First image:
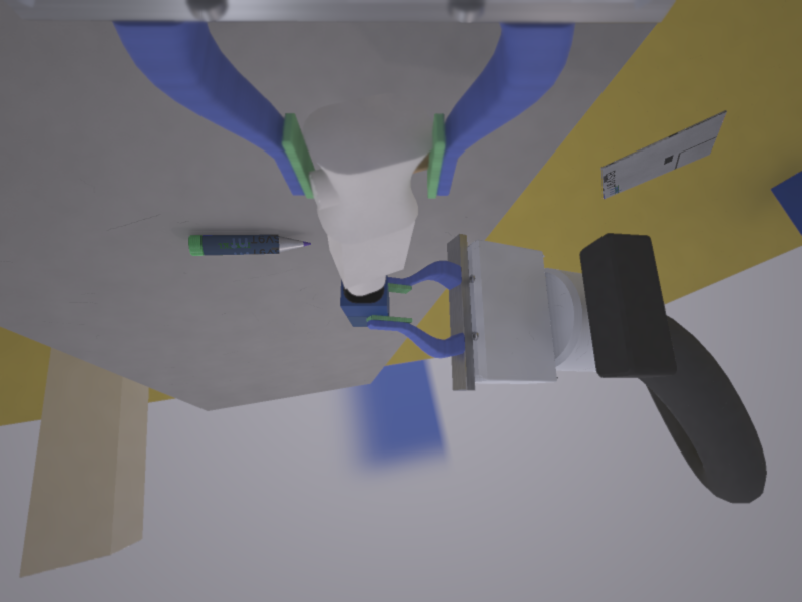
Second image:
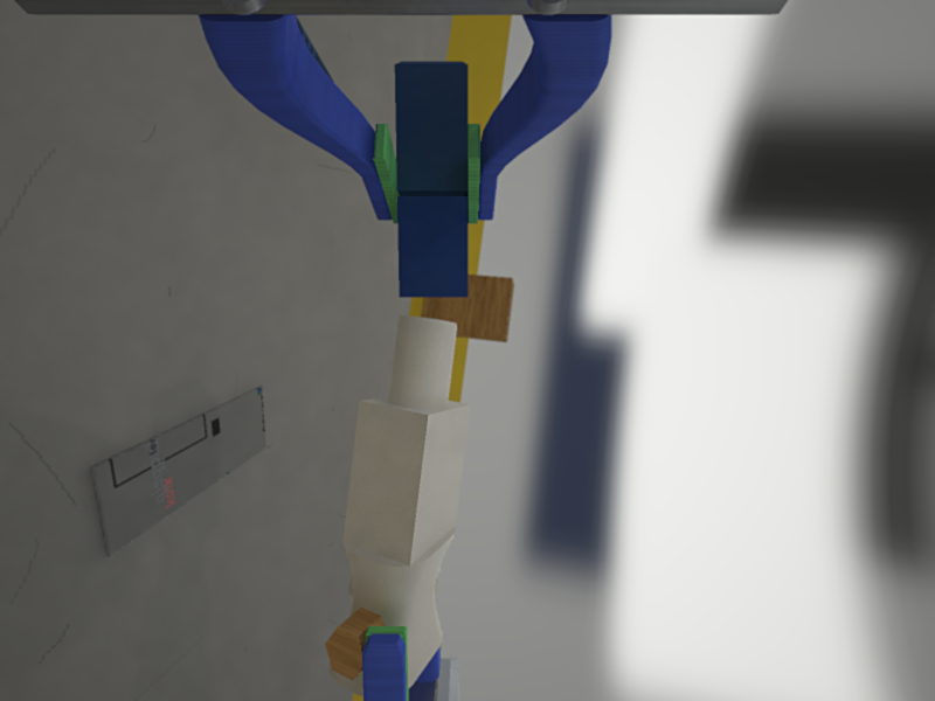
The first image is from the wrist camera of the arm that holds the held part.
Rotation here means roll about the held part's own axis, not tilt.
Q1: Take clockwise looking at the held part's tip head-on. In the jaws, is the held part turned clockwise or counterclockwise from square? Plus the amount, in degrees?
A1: 23° clockwise
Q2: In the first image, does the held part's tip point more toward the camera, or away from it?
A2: Away
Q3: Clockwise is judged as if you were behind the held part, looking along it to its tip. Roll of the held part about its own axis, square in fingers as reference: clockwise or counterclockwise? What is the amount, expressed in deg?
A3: 23° counterclockwise
